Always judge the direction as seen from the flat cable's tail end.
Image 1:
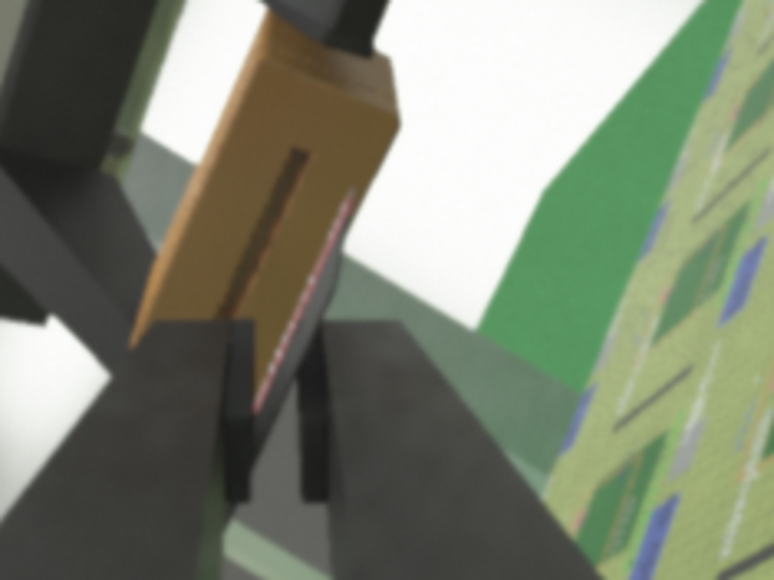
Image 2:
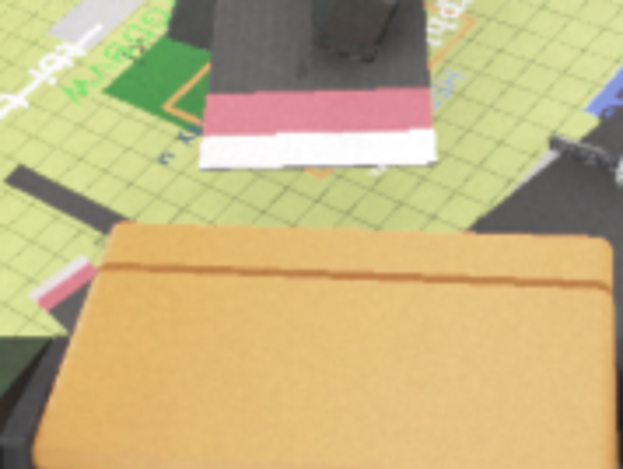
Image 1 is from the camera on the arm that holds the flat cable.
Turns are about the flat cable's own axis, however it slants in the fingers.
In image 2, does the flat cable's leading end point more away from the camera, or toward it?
Toward

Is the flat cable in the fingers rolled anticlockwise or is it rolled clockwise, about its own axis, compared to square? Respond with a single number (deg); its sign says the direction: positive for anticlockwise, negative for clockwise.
-23

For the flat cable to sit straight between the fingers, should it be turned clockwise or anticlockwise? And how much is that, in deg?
Anticlockwise, 23°
